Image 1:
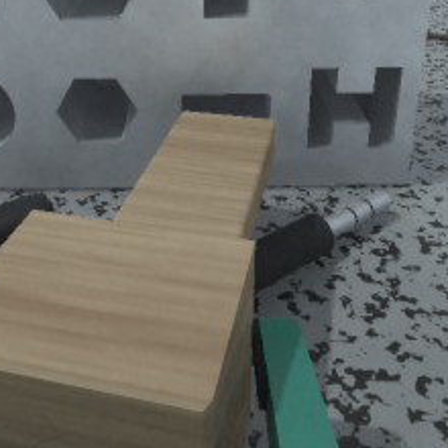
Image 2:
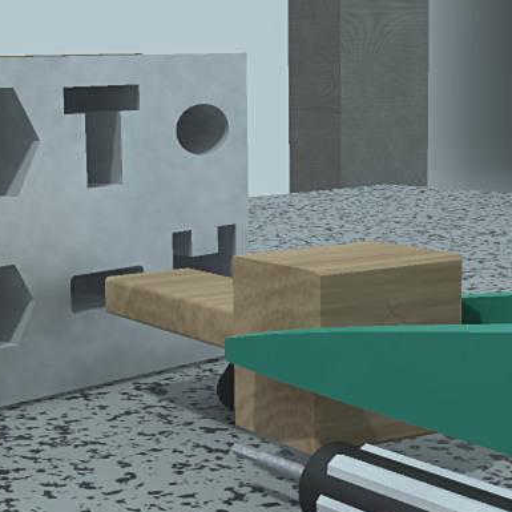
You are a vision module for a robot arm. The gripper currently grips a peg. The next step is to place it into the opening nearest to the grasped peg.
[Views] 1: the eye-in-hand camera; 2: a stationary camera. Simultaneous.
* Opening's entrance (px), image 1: (225, 110)
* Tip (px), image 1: (228, 131)
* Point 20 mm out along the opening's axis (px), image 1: (228, 138)
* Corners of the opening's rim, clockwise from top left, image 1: (179, 94), (271, 93), (270, 125), (180, 126)
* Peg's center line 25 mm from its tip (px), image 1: (209, 173)
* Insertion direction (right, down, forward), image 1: [-0.01, -0.38, 0.93]
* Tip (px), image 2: (149, 290)
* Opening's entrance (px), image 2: (108, 289)
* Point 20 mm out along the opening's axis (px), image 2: (153, 295)
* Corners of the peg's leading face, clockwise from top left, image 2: (104, 276), (191, 267), (192, 303), (105, 313)
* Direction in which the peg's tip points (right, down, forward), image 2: [-0.45, -0.13, 0.88]
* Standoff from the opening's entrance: 18 mm
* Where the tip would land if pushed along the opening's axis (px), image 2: (108, 284)
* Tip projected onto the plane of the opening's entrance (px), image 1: (225, 106)
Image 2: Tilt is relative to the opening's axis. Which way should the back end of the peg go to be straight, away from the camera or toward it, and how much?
Away from the camera, 14 degrees.
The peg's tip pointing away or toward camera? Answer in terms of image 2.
away
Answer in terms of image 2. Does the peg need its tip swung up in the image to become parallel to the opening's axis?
No
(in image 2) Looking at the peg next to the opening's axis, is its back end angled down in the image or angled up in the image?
Down
